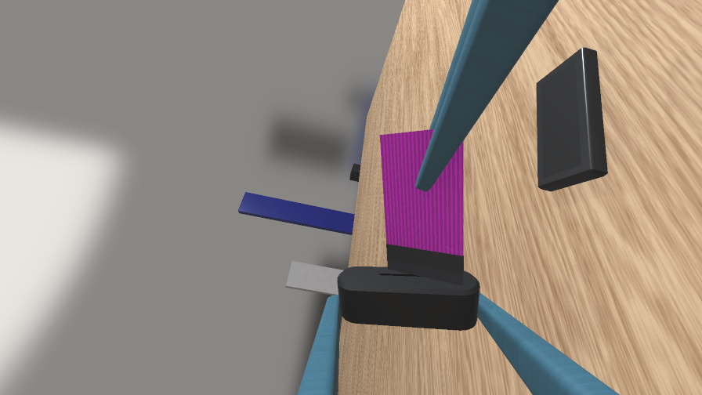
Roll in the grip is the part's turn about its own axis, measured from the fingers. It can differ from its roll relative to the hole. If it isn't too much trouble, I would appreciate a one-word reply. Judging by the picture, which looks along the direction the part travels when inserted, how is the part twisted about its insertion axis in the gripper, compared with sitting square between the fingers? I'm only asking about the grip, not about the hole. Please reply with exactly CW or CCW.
CW

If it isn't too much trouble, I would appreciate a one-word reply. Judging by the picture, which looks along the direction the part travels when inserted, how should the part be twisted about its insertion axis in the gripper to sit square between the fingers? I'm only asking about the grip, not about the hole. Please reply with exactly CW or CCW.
CCW

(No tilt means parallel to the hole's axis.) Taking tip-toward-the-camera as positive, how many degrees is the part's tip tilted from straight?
7 degrees

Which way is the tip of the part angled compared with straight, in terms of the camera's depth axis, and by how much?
Toward the camera, 7°

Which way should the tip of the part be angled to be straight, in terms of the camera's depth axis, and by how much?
Away from the camera, 7°

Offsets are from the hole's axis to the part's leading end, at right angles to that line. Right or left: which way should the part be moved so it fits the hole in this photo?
left

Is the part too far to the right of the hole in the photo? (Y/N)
Y

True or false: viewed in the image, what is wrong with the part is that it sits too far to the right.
True

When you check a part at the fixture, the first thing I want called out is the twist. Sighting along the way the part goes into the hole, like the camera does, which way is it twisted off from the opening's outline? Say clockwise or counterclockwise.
clockwise

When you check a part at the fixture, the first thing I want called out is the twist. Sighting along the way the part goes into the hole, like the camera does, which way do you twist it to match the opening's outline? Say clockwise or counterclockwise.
counterclockwise

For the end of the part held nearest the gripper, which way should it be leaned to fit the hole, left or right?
right

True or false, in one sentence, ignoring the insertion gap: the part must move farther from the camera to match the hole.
True, it must move farther from the camera.
